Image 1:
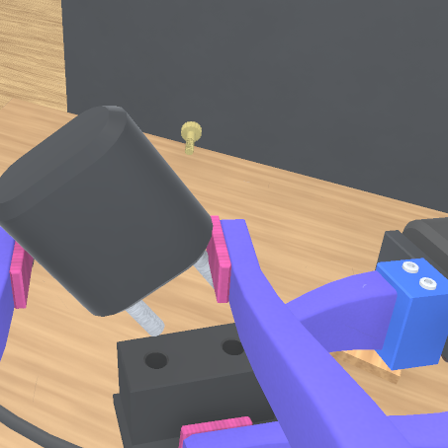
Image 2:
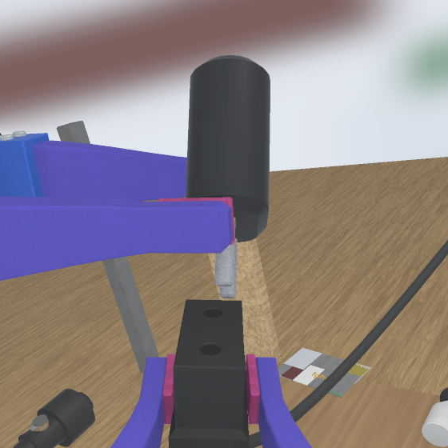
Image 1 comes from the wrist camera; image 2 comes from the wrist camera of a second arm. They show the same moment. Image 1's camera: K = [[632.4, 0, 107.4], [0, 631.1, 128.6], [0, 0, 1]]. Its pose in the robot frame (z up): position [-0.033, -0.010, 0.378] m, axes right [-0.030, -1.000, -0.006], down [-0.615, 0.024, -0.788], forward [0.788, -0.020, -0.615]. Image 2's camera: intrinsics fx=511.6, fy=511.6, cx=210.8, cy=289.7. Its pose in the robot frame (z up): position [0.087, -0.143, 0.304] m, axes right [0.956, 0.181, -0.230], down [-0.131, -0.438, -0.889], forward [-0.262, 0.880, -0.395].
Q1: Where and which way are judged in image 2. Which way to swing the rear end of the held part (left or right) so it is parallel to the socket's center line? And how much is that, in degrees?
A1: left, 1 degree

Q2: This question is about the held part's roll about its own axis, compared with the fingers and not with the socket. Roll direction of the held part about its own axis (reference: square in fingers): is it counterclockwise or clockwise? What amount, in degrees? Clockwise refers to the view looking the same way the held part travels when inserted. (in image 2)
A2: counterclockwise, 9 degrees

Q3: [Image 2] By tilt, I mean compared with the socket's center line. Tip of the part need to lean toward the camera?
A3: No

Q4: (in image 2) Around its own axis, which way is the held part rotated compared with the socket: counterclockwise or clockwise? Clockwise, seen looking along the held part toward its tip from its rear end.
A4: clockwise
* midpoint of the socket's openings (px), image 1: (195, 352)
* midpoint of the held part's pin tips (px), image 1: (190, 308)
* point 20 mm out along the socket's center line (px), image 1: (196, 285)
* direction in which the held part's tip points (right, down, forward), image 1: [0.58, 0.70, 0.42]
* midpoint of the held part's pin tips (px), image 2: (226, 291)
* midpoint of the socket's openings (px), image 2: (211, 329)
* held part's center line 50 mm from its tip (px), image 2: (230, 102)
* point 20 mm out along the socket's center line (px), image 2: (212, 255)
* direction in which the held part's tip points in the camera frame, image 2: [-0.03, 0.99, -0.16]
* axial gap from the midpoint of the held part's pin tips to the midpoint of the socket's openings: 10 mm
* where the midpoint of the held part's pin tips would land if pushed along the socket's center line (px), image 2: (225, 329)
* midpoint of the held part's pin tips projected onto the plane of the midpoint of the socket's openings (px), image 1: (190, 342)
